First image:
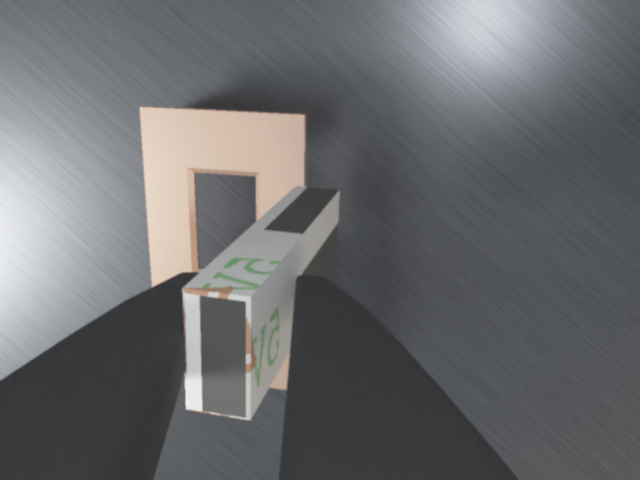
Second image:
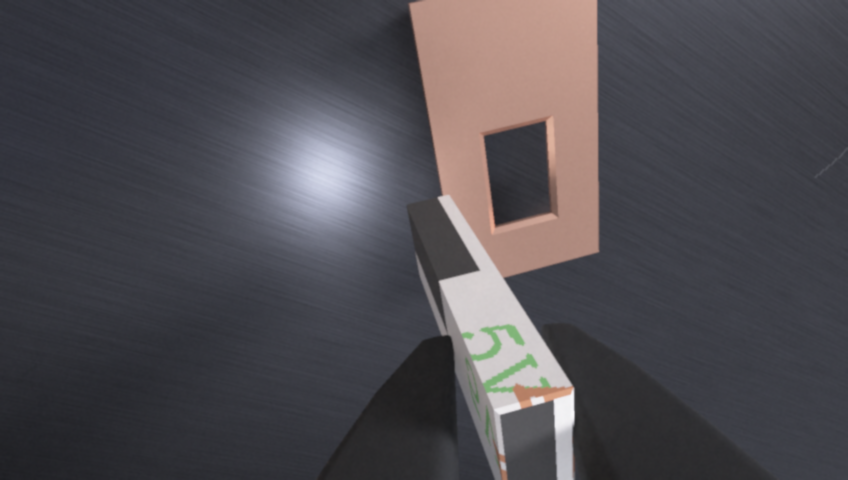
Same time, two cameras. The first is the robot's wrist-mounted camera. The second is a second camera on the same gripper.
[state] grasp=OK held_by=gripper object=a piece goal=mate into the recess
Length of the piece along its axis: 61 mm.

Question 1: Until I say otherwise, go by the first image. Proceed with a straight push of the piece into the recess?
Not yet. Shift the piece 25.6 mm left and 3.9 mm down in the image. Then guide it straight in.
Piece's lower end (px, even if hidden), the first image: (316, 228)
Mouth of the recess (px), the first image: (224, 225)
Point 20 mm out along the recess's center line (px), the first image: (191, 251)
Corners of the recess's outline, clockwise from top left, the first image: (191, 173), (254, 177), (256, 276), (196, 270)
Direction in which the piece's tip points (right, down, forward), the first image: [0.22, -0.31, 0.93]
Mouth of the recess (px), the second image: (521, 178)
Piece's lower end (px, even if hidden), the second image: (433, 235)
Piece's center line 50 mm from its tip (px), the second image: (508, 391)
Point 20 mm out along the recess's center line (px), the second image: (555, 210)
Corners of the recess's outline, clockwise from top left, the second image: (484, 137), (548, 121), (553, 214), (496, 229)
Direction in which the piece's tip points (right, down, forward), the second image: [-0.20, -0.45, 0.87]
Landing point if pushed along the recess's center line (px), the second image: (425, 218)
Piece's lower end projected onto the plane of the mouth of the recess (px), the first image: (326, 216)

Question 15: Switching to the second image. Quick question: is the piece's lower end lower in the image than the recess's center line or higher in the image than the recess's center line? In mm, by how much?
Lower, 8.8 mm

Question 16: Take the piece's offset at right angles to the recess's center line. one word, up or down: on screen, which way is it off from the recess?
down

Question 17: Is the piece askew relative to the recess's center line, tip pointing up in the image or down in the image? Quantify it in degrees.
0°
